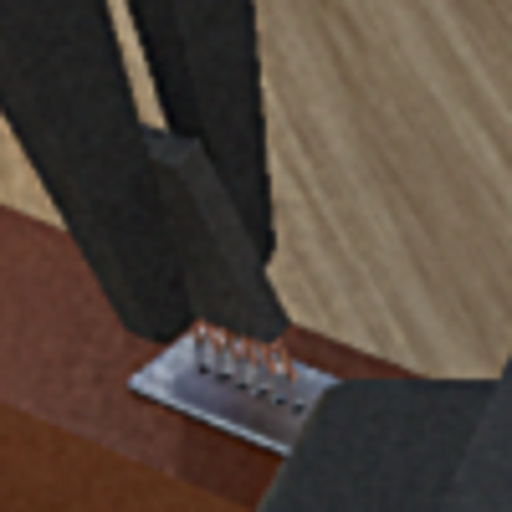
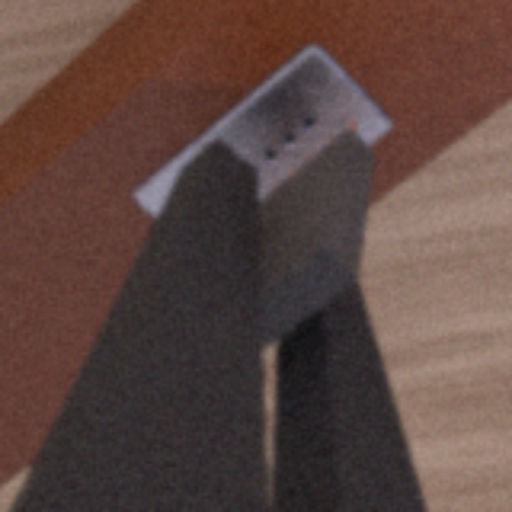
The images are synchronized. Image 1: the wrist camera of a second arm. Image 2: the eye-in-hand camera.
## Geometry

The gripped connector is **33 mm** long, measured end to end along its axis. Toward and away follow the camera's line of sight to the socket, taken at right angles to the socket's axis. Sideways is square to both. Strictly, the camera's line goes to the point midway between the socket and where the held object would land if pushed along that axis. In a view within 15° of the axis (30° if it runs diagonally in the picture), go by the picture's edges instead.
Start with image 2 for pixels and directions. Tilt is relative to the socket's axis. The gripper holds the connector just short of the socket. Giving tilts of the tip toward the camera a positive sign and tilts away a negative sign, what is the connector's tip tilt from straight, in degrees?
-8°
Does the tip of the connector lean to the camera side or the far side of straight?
It leans to the far side, by 8°.
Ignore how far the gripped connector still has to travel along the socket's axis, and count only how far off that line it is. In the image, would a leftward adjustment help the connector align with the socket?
Yes
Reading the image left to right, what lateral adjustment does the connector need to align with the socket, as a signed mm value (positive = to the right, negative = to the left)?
-4 mm
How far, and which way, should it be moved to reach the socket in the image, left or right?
4 mm left
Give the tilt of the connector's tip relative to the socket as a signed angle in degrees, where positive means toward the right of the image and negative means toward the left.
+6°
